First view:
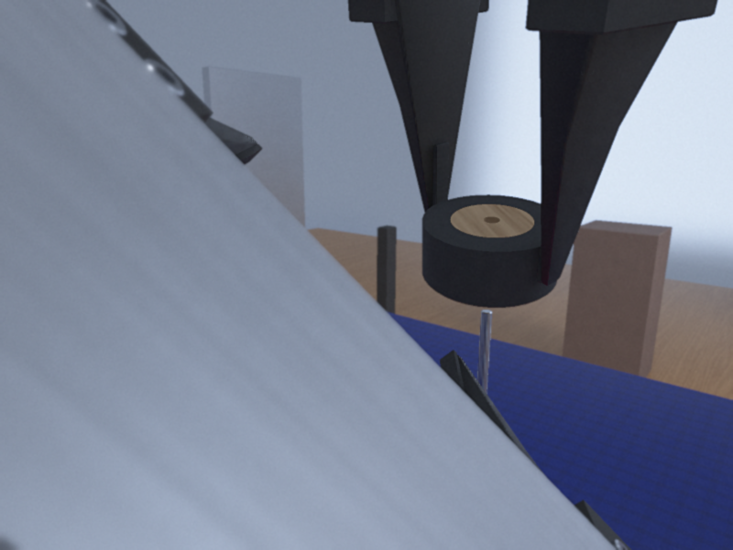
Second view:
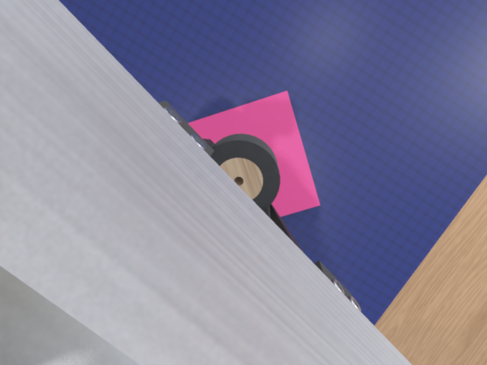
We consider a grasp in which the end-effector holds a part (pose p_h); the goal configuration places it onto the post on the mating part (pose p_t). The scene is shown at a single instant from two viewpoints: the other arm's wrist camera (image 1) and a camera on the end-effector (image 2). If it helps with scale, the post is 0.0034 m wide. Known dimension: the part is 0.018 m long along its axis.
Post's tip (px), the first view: [486, 311]
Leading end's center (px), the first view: [487, 273]
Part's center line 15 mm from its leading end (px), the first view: [491, 229]
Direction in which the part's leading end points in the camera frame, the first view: [0.05, 0.87, 0.49]
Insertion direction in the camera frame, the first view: [0.00, 0.97, 0.25]
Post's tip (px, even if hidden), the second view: [242, 173]
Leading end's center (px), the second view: [241, 169]
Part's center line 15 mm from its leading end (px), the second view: [239, 178]
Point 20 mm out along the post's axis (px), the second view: [240, 175]
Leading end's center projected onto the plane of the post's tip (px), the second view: [242, 168]
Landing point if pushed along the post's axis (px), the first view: [485, 308]

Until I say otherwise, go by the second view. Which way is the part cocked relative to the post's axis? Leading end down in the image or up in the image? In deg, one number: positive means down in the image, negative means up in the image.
-15

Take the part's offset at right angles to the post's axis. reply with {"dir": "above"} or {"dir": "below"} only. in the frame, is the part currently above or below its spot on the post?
{"dir": "above"}

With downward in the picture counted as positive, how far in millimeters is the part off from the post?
-2.8 mm
